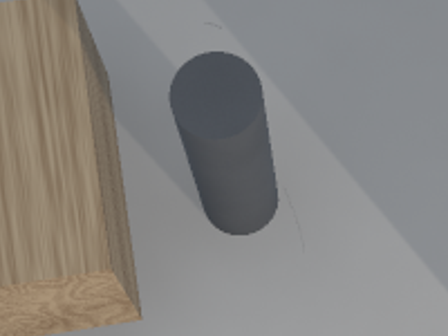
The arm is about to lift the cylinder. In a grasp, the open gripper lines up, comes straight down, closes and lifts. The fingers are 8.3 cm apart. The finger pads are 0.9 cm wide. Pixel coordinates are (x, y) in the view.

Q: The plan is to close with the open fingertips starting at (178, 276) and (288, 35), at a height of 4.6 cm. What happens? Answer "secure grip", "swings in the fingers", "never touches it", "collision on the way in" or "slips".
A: secure grip
